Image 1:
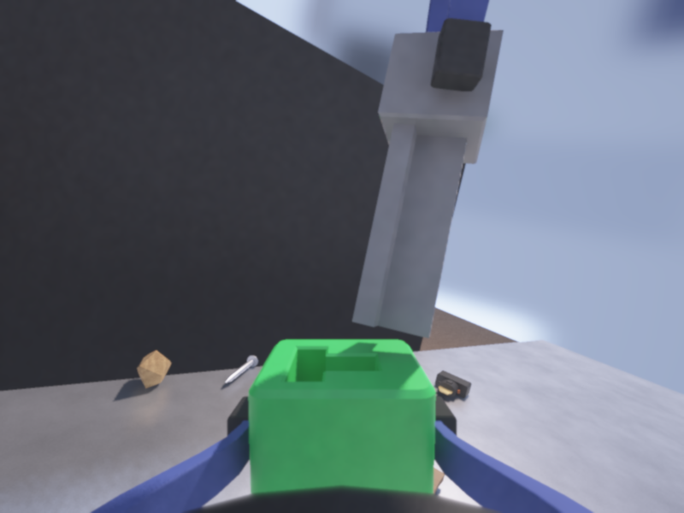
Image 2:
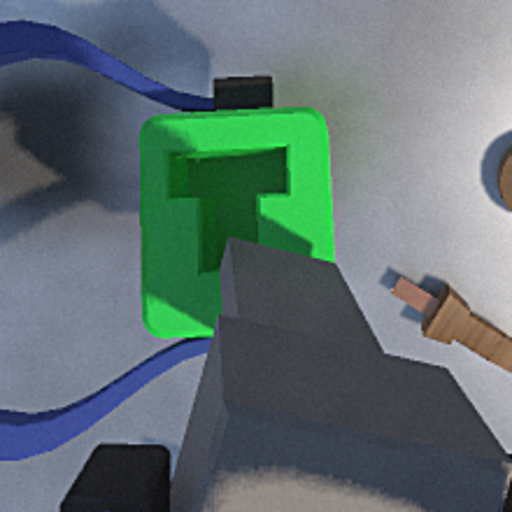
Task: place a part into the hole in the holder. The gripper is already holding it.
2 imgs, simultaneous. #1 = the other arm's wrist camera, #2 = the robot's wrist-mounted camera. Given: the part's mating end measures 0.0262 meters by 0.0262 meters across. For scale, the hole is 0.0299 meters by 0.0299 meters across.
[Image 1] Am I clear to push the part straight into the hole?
Not yet. Swing the part's rear end 12 degrees left and 9 degrees towards the camera, pivoting on its tip. Turn it 18 degrees counterclockwise, as seen from its rear end. Shift the part 21.5 mm left and 11.2 mm towards the camera. Then slide it straight in.

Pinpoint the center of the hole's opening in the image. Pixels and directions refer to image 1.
(334, 361)

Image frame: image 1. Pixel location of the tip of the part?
(394, 328)

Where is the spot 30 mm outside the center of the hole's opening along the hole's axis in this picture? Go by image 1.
(334, 275)

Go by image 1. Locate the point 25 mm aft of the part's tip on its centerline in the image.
(407, 263)

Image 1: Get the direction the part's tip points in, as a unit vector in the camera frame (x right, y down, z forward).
[-0.21, 0.97, -0.08]

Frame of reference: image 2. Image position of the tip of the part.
(267, 303)

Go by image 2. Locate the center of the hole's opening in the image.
(228, 209)

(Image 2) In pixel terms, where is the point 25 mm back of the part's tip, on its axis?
(276, 341)

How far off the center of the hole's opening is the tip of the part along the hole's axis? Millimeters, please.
9.0 mm

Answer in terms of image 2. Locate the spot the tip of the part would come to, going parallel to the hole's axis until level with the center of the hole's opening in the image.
(270, 299)

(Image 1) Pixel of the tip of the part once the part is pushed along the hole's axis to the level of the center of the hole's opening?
(393, 351)
